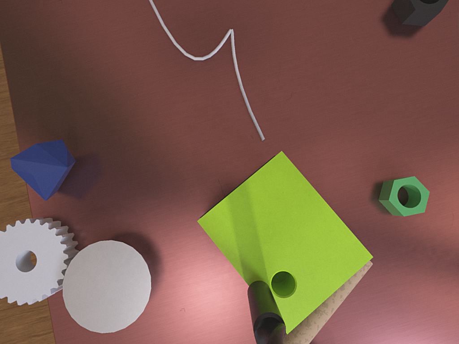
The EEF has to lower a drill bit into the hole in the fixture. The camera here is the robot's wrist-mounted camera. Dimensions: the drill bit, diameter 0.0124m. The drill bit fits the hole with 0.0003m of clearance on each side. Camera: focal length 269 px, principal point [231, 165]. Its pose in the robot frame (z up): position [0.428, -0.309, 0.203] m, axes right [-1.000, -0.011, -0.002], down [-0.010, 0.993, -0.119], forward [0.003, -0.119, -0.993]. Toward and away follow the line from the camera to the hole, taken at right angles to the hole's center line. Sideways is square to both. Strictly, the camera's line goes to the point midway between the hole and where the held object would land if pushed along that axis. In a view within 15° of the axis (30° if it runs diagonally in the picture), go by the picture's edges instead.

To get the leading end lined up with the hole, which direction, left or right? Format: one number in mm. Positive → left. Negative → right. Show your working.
Leading end at [258, 291], hole at [283, 284]
Gap along the axis ≈ 0.2 mm
Pushed straight in, it lands at [258, 291]
Its miss has a component of 25.7 px left
Scale that way ≈ 1.88 px/mm
Offset = 25.7 / 1.88 = 13.7 mm
Answer: -13.7
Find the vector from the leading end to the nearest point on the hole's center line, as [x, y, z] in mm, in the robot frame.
[-13.1, -4.1, 0.0]
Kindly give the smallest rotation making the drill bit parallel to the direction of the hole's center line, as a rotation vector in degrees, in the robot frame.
[0, 0, 0]
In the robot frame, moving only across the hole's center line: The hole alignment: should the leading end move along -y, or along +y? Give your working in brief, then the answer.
Move right ≈ 13.7 mm, along [-0.91, -0.41, 0.00]
Move farther from the camera ≈ 1.7 mm, along [-0.41, 0.91, 0.00]
y: 13.7 × -0.41 + 1.7 × 0.91 = -4.1 mm
Answer: -y
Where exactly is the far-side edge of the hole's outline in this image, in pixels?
[288, 295]
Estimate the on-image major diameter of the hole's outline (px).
25
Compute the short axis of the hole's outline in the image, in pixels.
24
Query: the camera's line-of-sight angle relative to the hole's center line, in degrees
20
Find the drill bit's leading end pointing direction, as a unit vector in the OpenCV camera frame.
[0.00, 0.12, 0.99]
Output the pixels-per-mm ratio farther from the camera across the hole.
2.0
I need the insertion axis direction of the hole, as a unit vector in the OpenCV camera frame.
[0.00, 0.12, 0.99]
